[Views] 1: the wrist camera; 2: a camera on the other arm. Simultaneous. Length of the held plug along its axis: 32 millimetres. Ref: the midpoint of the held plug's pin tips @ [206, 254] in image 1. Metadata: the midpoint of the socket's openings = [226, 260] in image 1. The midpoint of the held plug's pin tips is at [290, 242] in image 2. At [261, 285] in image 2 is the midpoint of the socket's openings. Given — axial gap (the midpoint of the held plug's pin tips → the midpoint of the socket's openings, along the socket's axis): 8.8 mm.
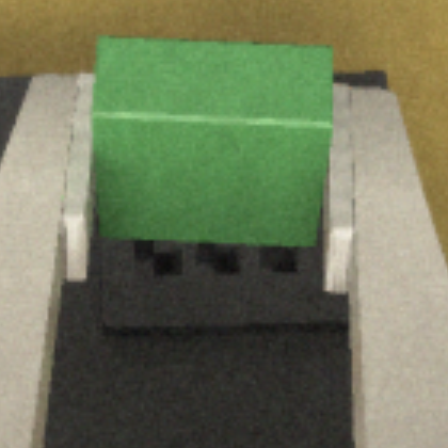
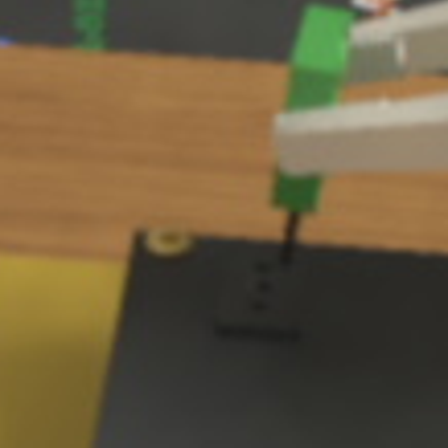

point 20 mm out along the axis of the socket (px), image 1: [249, 150]
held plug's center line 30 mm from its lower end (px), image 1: [213, 92]
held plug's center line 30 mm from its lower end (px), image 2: [320, 51]
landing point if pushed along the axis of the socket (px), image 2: [285, 297]
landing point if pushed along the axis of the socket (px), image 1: [198, 299]

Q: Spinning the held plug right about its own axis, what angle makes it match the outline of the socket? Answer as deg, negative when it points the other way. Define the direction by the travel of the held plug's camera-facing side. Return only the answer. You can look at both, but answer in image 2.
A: 6

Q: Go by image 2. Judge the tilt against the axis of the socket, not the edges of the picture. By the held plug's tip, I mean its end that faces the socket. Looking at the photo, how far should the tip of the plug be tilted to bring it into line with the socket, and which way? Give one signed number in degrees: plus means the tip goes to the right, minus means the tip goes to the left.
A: 3°

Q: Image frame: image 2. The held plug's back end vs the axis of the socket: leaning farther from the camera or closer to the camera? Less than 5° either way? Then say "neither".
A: neither

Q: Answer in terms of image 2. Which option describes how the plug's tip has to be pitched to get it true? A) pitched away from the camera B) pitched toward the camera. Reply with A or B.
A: B

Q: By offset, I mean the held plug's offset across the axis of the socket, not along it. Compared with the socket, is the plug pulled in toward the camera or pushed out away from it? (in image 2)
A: Pulled in

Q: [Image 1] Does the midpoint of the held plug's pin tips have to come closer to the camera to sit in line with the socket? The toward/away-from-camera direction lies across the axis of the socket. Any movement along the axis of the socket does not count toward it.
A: no

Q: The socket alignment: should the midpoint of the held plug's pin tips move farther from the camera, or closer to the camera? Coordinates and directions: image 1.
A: farther
